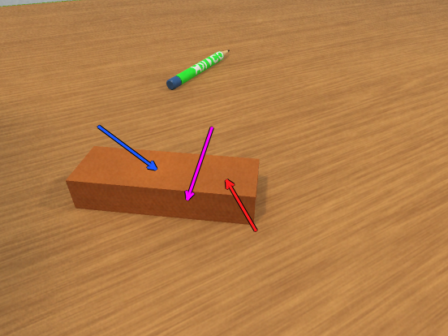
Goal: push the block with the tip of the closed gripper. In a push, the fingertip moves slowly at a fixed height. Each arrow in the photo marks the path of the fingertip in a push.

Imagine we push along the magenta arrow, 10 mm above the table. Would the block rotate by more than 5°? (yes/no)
yes
